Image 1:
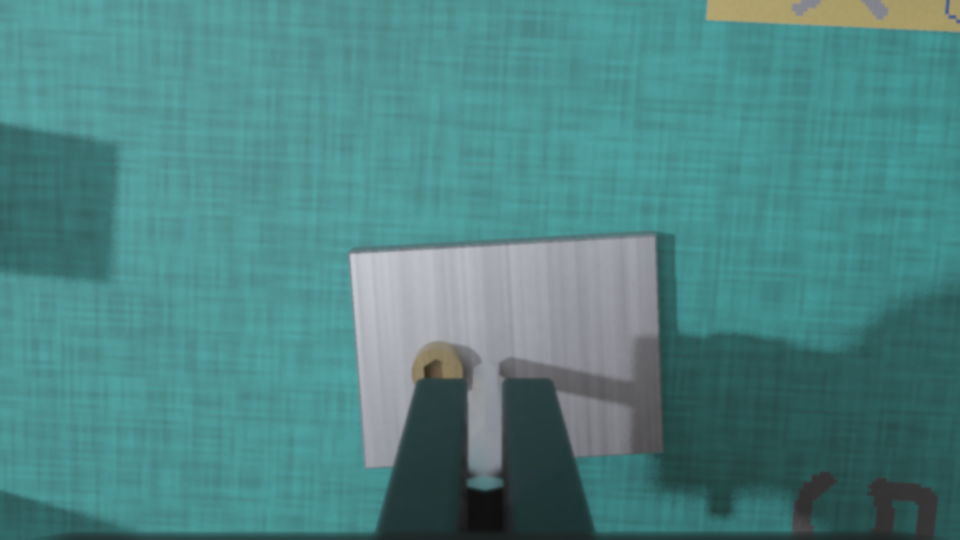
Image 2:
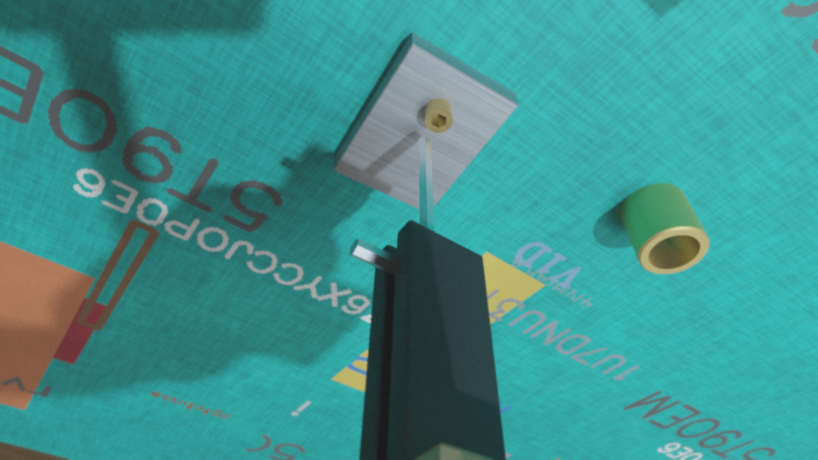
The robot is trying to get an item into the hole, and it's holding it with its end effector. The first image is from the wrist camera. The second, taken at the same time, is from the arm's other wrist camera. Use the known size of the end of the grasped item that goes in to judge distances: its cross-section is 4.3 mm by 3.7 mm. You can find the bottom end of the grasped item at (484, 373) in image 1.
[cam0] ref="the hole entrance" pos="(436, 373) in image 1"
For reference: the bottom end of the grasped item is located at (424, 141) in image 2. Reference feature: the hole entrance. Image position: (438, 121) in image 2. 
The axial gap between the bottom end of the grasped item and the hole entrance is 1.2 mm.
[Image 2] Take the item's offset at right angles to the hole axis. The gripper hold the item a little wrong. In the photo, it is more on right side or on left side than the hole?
Left side
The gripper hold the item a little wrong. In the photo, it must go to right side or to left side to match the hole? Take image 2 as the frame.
Right side
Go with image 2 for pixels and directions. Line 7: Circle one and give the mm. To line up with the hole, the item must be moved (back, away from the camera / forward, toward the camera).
Forward, toward the camera, 6.4 mm
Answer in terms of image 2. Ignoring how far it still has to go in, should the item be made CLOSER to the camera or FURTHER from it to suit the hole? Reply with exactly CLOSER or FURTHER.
CLOSER
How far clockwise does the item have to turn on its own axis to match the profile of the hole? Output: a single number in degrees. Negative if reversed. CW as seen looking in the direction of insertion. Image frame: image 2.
-3.1
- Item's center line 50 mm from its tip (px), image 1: (485, 479)
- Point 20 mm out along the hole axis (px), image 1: (430, 406)
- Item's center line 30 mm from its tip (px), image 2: (426, 205)
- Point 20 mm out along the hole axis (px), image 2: (441, 160)
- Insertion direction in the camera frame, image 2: [0.01, -0.69, 0.73]
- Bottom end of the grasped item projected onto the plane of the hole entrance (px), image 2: (424, 139)
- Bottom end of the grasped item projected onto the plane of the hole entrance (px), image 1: (484, 372)
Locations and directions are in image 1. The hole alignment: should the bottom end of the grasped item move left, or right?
Left
